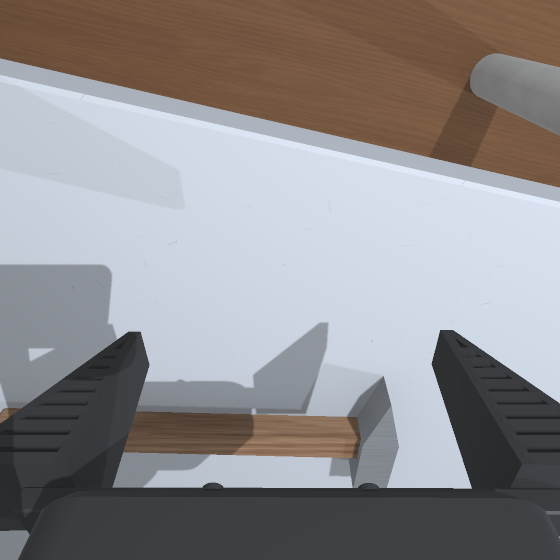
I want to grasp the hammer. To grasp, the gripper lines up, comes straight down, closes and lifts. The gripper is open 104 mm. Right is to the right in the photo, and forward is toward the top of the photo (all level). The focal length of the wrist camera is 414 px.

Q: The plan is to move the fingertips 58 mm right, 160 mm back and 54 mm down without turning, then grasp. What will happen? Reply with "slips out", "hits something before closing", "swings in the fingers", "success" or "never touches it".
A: success

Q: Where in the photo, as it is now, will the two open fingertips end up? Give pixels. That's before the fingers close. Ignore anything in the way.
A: (294, 468) and (448, 468)

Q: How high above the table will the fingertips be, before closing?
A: 5 mm

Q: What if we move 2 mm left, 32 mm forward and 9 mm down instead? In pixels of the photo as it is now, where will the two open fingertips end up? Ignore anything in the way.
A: (129, 259) and (442, 257)
